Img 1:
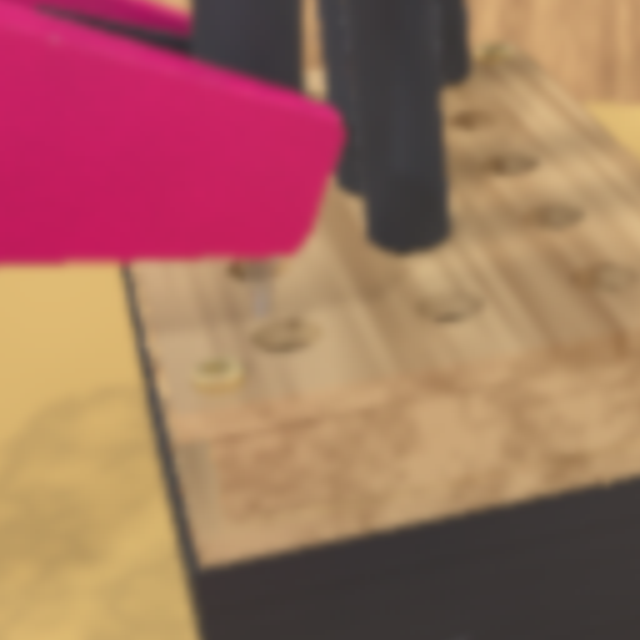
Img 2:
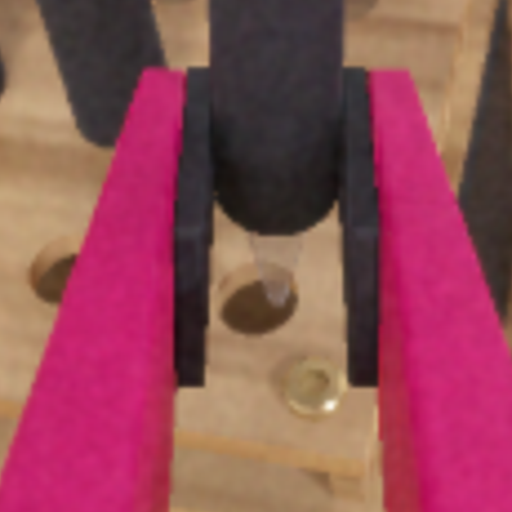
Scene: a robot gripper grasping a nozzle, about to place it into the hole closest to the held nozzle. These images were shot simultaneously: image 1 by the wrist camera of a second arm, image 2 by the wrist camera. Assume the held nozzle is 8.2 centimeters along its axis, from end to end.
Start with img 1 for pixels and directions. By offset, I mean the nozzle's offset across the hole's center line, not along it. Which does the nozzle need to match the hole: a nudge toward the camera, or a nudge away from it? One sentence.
It needs a nudge away from the camera.
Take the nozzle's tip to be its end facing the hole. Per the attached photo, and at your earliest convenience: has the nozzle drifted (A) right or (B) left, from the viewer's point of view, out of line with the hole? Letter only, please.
B
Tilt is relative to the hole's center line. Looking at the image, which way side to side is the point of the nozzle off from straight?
Left
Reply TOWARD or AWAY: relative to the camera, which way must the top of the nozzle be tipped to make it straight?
AWAY
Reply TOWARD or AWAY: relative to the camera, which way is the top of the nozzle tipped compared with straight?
TOWARD
